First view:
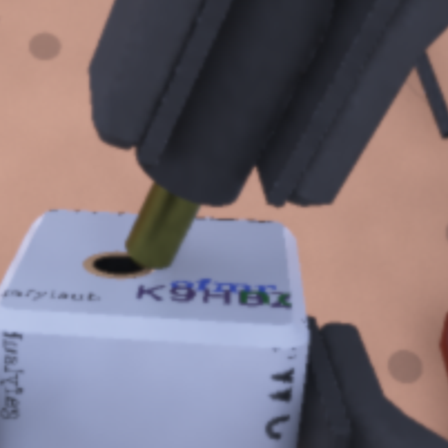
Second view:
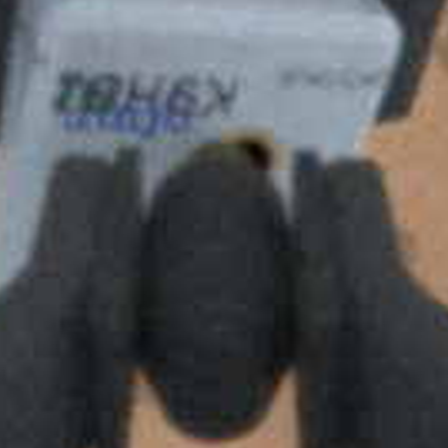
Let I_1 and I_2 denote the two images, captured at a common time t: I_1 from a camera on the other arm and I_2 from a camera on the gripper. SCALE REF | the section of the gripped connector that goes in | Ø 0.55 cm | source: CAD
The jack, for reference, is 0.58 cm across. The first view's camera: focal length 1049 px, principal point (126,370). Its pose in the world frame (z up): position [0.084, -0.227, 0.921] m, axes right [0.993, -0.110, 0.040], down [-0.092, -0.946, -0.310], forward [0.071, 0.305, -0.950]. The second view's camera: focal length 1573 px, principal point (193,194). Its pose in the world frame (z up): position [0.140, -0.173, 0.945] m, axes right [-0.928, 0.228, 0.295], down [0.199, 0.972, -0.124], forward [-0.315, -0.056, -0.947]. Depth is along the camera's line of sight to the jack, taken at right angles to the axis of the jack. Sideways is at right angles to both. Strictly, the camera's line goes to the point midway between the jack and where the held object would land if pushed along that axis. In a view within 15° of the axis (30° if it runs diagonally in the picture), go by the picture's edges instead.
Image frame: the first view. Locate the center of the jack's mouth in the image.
(119,265)
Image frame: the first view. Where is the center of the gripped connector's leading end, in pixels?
(145,258)
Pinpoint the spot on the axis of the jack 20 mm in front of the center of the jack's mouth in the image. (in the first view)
(123,75)
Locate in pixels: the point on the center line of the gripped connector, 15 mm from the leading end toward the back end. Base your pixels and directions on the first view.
(204,138)
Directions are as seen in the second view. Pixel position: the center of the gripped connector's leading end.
(217,165)
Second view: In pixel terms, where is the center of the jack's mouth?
(241,165)
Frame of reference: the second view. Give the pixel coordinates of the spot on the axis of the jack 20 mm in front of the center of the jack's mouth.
(326,318)
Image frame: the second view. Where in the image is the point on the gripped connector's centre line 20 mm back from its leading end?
(216,274)
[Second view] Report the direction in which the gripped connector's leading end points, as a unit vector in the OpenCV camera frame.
[0.02, -0.42, 0.91]
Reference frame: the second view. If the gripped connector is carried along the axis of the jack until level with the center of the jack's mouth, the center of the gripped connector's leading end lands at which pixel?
(212,156)
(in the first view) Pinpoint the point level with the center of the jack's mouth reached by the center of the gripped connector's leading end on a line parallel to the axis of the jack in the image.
(145,269)
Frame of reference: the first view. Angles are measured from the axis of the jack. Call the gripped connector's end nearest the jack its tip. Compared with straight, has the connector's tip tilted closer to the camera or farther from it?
Farther from the camera.
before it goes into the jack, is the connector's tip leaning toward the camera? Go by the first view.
no
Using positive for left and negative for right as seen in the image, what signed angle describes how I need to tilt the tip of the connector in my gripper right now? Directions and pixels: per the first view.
-20°
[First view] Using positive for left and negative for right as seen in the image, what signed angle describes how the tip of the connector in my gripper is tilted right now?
20°
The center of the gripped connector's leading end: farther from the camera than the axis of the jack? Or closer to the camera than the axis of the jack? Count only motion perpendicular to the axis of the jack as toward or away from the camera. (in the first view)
Closer
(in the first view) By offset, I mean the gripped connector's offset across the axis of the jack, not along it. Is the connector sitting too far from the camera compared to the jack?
No
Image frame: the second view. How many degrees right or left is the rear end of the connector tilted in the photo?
11° left.
